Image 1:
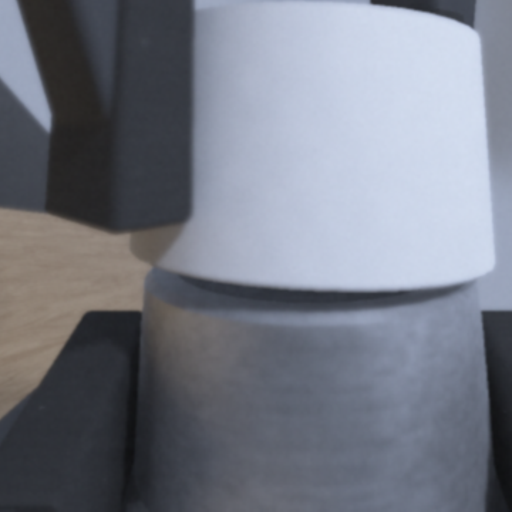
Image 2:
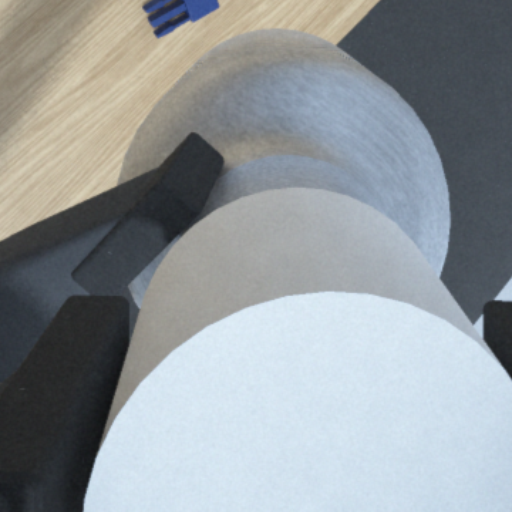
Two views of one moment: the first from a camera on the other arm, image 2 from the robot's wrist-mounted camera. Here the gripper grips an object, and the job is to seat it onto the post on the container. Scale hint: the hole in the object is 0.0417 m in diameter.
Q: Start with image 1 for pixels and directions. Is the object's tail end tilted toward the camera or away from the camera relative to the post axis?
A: away
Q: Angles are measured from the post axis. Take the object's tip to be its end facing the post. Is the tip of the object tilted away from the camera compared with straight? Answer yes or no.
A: no
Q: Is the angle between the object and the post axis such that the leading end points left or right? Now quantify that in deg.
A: 2° left
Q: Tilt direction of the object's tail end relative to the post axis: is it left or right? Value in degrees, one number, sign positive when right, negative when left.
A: +2
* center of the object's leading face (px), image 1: (308, 248)
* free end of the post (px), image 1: (308, 262)
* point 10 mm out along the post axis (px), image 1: (307, 180)
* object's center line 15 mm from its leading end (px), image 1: (311, 128)
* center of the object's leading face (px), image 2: (293, 341)
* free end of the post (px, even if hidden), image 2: (292, 333)
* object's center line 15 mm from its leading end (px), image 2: (307, 426)
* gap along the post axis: 2 mm
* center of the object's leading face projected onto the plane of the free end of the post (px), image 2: (292, 333)
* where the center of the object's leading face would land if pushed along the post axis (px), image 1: (308, 262)
